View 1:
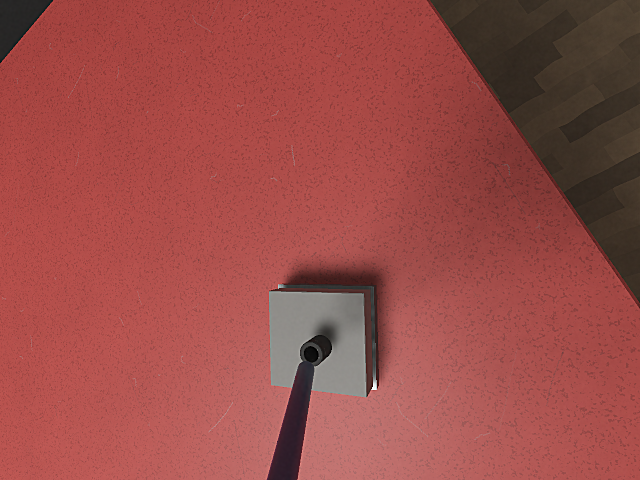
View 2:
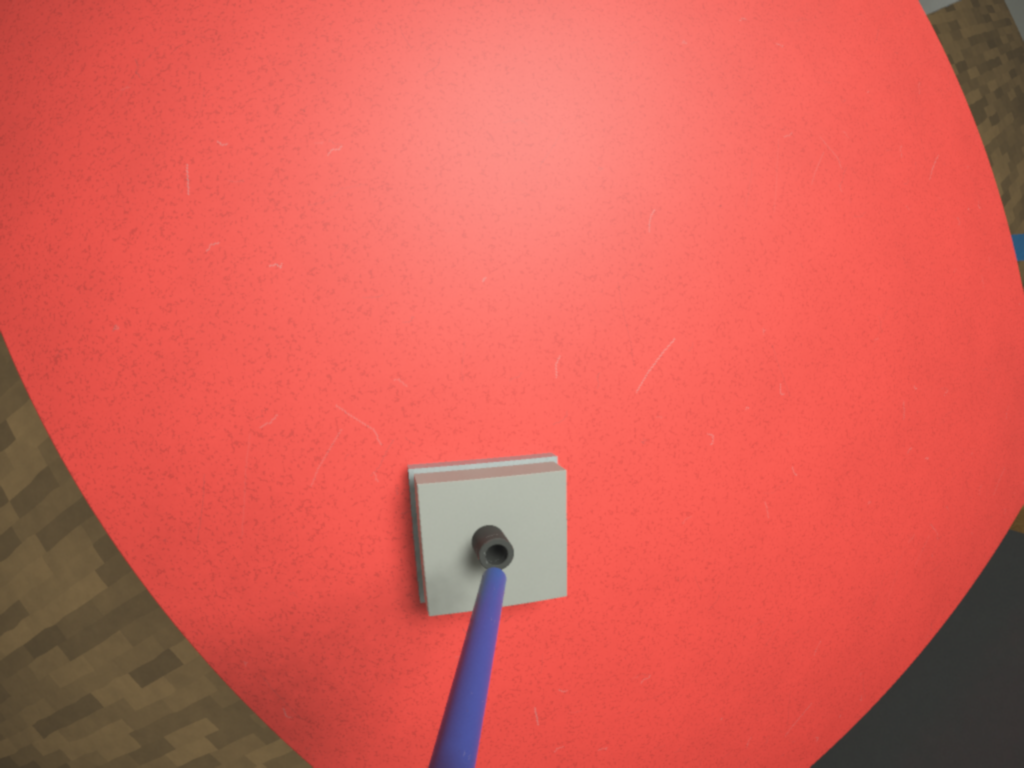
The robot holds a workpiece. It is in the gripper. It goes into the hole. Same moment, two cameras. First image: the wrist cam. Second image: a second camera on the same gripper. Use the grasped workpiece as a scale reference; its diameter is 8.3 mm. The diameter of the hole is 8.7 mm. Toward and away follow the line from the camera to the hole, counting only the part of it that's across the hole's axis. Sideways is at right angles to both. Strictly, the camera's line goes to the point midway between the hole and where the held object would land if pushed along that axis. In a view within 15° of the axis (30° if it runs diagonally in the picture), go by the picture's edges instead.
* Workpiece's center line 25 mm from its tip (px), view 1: [300, 393]
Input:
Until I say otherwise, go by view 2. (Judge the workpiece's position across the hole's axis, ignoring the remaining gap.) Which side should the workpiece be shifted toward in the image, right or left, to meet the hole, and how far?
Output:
Right, 5.0 mm
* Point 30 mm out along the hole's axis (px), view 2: [518, 589]
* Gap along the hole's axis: 21.0 mm
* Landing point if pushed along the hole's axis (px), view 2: [481, 555]
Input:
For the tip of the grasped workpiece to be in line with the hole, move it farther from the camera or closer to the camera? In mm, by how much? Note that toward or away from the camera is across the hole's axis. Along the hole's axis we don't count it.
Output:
3.1 mm farther
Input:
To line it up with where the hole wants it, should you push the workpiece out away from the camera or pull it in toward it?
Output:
Push out
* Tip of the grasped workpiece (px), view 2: [494, 578]
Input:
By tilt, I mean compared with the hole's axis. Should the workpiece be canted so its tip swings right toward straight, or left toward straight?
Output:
Left
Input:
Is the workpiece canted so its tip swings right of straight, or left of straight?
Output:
Right
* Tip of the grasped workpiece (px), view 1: [306, 369]
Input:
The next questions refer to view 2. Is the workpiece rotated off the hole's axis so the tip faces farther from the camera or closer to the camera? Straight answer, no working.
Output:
Farther
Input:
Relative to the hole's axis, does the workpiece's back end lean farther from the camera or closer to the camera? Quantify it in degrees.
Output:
10.6° closer
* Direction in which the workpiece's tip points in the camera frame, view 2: [0.05, -0.04, 1.00]
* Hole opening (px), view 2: [496, 555]
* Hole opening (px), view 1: [311, 354]
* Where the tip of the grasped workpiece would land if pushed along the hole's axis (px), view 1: [321, 356]
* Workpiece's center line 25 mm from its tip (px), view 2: [487, 610]
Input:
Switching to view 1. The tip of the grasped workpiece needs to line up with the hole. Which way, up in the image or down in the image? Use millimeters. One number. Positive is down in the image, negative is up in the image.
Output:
-0.6
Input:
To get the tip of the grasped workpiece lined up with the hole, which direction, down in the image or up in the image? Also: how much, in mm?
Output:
0.6 mm up
